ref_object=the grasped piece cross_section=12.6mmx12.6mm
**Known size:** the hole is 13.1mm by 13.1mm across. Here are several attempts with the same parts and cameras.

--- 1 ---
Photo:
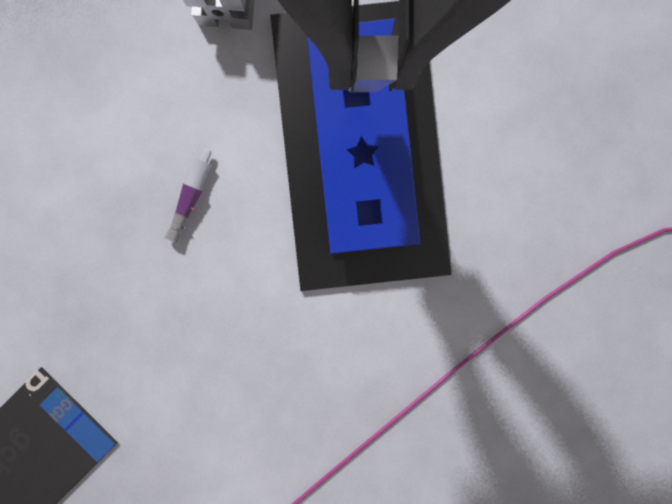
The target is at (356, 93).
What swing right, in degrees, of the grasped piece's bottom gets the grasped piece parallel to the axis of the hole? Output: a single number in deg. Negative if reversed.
3

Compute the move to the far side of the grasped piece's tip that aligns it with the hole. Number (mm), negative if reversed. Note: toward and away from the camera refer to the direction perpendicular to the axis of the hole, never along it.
1

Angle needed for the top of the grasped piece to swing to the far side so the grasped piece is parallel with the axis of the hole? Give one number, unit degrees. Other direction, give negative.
16

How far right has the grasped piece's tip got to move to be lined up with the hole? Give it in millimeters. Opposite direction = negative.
-2

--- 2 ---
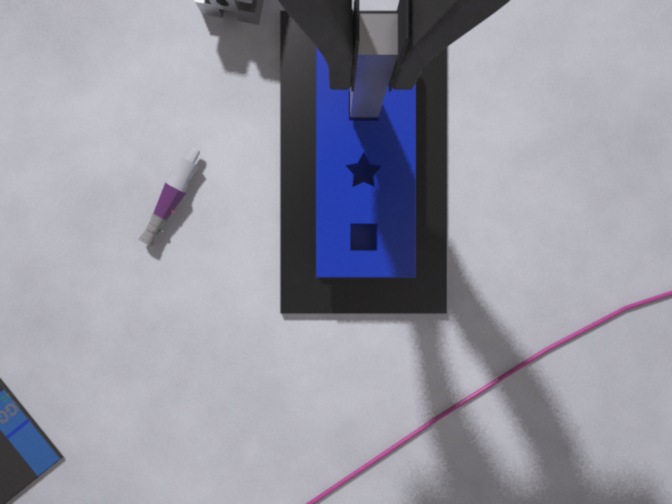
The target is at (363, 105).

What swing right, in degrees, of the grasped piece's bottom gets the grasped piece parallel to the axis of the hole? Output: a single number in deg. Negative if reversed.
0

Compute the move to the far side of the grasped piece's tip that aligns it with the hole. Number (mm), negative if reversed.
0

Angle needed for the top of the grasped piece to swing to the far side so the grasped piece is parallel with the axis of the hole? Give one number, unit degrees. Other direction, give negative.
0

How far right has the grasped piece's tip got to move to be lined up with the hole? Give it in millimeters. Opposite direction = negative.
0

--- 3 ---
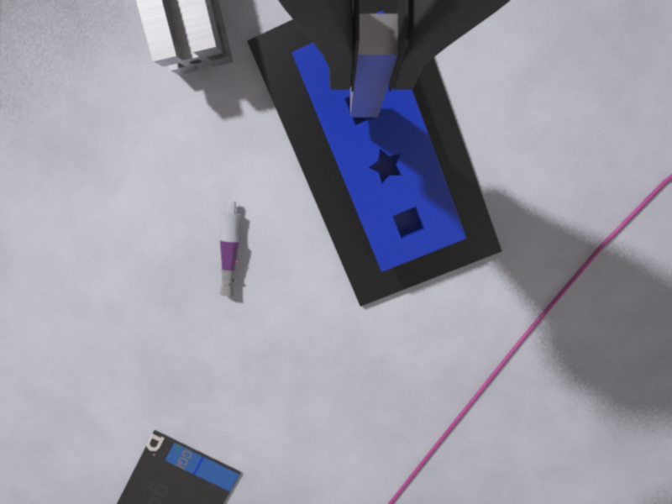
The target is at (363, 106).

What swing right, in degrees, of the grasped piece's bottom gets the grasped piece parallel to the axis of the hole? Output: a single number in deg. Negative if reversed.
2

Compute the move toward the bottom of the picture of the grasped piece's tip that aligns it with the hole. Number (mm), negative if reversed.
0

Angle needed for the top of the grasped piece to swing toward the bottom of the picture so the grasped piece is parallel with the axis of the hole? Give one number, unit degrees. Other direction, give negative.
11

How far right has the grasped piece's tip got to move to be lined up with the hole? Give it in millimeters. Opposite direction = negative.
0

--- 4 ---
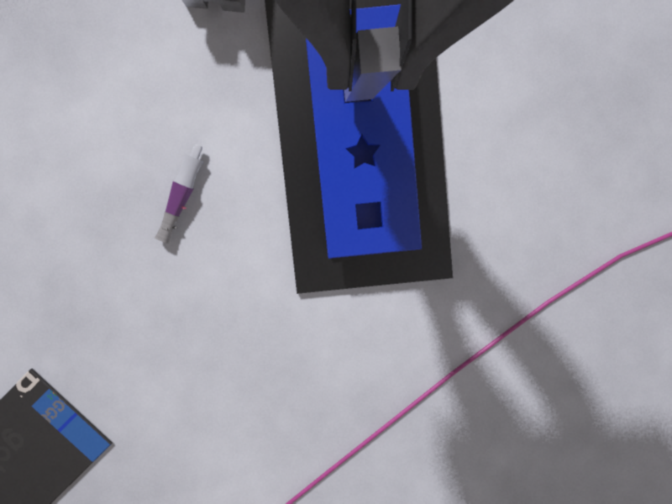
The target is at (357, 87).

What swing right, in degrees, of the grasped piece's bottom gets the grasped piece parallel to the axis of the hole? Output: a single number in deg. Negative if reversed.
4

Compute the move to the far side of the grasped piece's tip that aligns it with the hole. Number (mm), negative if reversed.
2

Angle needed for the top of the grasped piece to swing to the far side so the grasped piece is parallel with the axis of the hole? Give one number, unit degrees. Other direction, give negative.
6

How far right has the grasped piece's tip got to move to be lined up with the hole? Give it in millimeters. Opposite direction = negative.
0

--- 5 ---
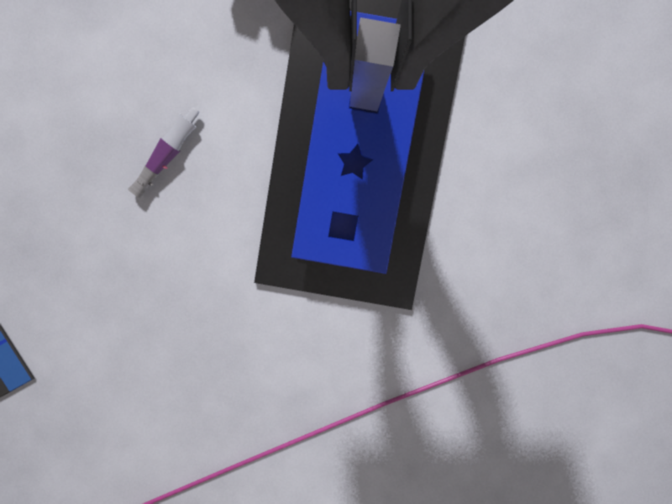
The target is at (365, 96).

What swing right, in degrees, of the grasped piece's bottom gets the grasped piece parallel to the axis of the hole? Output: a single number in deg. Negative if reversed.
0

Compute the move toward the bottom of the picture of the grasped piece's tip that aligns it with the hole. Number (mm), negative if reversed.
0

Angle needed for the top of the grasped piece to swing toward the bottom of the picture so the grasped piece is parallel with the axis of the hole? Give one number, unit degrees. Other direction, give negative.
0

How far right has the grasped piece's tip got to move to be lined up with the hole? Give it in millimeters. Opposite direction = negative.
0

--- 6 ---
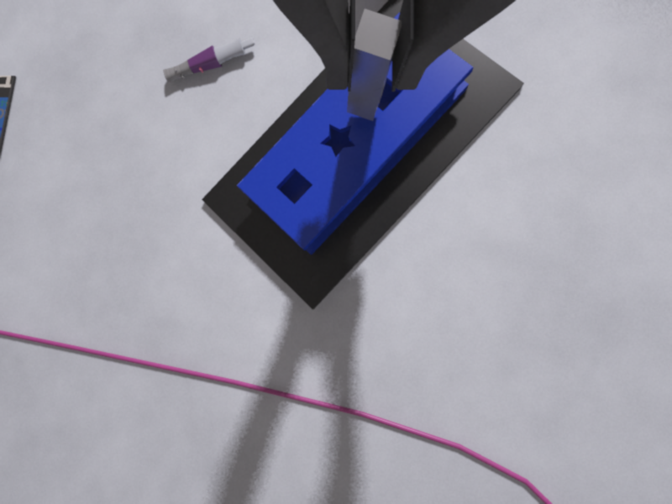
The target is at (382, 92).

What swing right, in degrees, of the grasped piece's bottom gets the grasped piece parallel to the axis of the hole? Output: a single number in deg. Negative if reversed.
8

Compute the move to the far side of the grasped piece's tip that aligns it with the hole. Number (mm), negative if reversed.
8

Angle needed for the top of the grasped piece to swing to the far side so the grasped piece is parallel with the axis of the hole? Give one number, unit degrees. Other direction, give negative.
9

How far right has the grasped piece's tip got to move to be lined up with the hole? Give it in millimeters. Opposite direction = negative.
9
